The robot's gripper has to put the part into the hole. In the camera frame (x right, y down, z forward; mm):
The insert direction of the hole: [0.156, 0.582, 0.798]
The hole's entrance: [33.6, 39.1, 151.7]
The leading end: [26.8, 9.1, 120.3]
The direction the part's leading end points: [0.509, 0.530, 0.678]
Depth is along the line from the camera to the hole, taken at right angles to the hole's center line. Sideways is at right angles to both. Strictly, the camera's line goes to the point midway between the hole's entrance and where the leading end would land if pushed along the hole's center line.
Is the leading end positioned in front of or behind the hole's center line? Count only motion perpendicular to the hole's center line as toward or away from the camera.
behind
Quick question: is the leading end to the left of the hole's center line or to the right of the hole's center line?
left
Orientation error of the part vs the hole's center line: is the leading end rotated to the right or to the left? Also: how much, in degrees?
right, 22°
